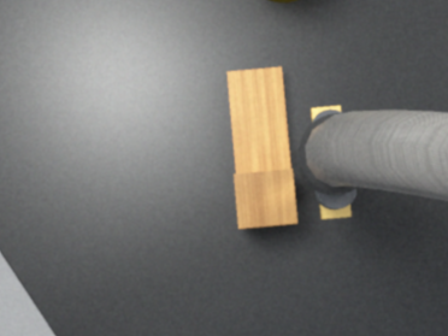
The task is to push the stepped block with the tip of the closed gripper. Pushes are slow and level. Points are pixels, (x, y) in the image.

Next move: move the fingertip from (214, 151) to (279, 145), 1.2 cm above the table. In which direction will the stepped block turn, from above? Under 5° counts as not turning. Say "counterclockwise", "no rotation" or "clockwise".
clockwise
